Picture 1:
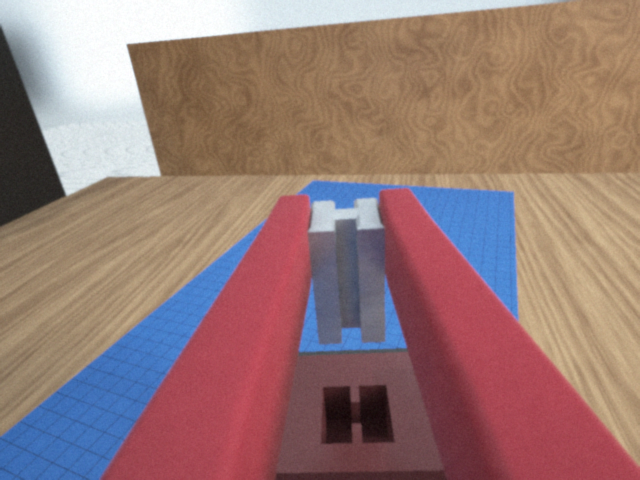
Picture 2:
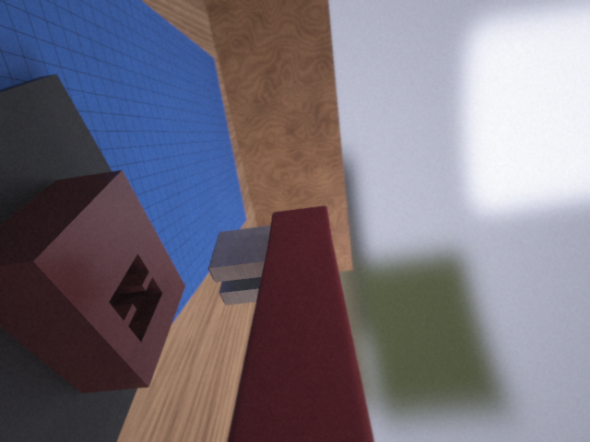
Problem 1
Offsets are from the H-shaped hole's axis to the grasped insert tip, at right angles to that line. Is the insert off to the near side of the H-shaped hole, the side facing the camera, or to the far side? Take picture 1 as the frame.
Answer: far

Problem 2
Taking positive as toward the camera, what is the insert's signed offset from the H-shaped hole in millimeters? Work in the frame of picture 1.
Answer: -10.5 mm

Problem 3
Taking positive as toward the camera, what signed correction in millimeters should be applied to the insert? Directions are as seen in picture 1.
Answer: +10.5 mm
